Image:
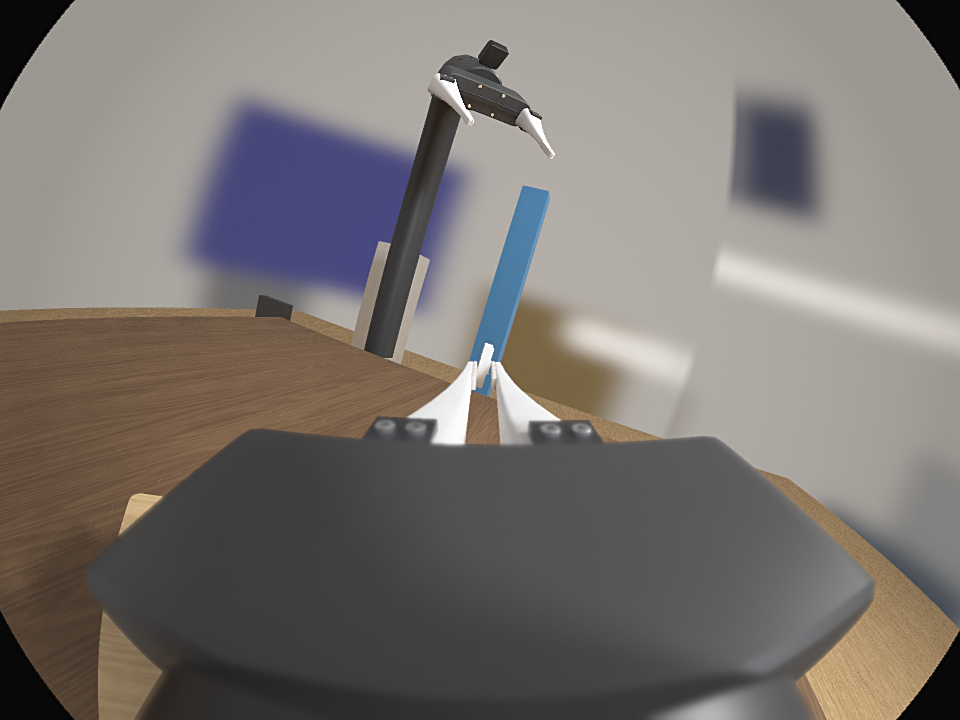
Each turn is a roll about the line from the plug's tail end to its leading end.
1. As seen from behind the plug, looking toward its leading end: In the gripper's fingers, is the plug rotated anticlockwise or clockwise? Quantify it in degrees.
Clockwise, 15.8°
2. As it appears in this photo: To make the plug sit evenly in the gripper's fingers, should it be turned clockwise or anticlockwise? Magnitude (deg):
Anticlockwise, 15.8°
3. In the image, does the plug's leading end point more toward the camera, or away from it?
Away
